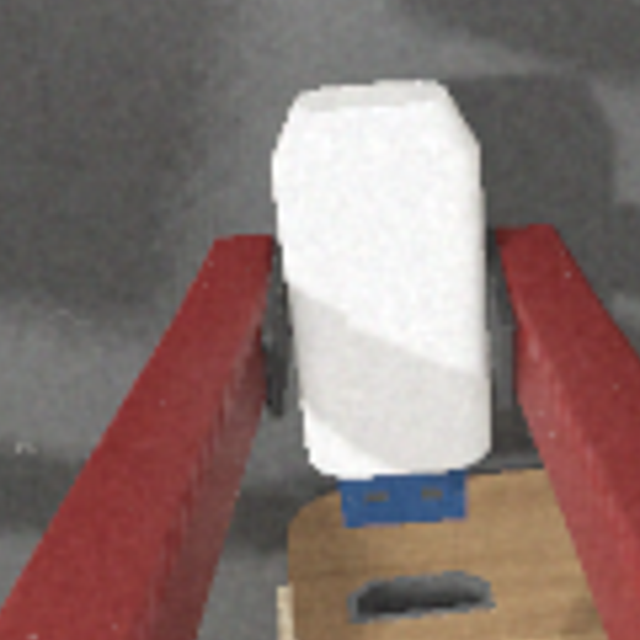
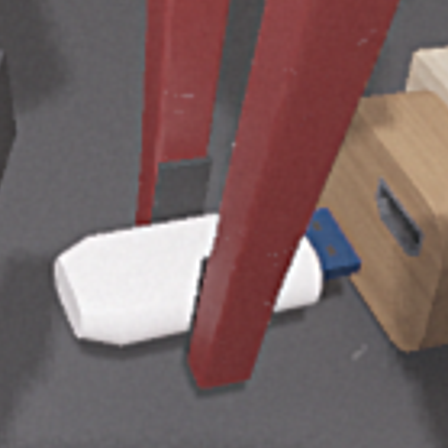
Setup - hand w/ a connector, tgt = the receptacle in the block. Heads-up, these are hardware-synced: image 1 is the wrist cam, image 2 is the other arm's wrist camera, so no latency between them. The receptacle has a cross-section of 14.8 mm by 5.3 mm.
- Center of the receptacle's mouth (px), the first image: (419, 596)
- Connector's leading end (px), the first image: (405, 513)
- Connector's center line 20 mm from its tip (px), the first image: (392, 363)
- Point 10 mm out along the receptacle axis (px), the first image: (415, 530)
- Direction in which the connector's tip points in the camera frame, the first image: [0.08, 0.87, 0.48]
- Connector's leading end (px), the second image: (342, 243)
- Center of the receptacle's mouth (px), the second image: (398, 220)
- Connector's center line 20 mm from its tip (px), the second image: (238, 263)
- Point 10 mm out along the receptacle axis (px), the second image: (347, 229)
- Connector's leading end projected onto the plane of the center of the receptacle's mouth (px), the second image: (398, 233)
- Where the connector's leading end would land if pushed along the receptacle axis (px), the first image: (409, 585)
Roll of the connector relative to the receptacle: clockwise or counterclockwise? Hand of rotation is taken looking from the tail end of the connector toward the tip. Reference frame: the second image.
Clockwise
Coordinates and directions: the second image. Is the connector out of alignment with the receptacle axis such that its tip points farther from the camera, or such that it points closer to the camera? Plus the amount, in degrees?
1° farther
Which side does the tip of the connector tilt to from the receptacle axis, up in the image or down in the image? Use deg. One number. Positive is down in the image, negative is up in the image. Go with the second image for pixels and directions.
-1
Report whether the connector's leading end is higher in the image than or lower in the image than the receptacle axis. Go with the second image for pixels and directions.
Lower
